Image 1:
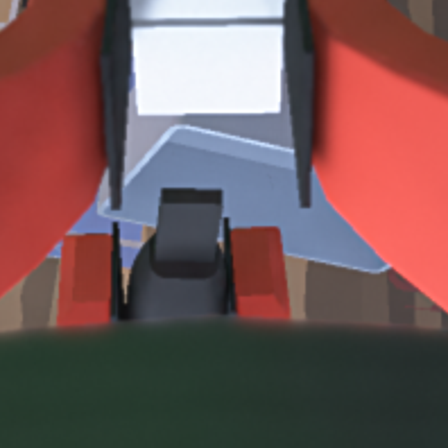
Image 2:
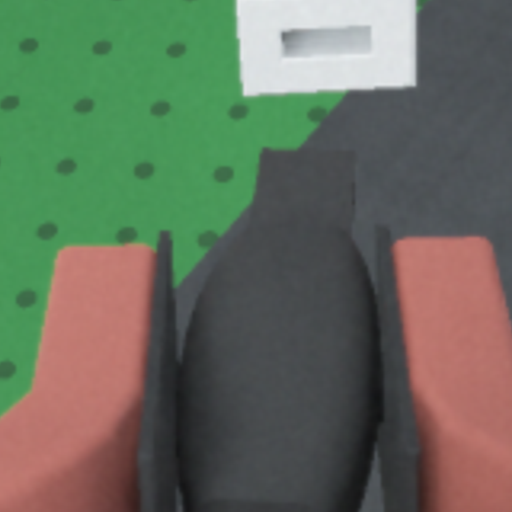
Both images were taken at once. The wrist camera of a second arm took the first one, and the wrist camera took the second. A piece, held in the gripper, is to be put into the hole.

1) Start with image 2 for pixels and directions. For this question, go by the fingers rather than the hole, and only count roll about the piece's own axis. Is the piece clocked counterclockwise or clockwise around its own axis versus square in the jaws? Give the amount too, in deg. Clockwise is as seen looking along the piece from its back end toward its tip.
0.2° counterclockwise
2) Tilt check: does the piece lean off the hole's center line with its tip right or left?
right
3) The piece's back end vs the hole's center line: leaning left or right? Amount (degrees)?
6.1° left
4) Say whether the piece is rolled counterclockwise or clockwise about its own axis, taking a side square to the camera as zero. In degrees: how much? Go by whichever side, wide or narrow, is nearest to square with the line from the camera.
6.2° counterclockwise
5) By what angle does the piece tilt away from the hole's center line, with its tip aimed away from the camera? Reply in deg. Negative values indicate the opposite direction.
-2.8
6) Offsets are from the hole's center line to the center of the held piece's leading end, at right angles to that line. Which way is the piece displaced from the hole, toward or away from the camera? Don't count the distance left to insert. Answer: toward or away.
toward
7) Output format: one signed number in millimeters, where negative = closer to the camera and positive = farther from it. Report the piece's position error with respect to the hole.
-0.7
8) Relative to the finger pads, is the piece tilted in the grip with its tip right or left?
right
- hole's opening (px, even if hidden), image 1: (208, 81)
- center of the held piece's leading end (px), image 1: (192, 195)
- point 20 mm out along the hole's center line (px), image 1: (210, 202)
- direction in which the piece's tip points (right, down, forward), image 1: [0.08, -0.73, -0.67]
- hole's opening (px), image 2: (327, 43)
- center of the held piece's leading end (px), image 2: (309, 160)
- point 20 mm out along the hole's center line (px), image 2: (338, 183)
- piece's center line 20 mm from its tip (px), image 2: (286, 346)
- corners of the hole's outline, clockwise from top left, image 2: (281, 32), (373, 27), (373, 54), (283, 59)
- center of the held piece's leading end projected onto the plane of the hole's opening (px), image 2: (302, 37)
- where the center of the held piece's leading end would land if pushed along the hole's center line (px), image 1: (188, 86)
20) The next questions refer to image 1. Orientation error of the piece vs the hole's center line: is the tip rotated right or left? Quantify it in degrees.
6.0° right
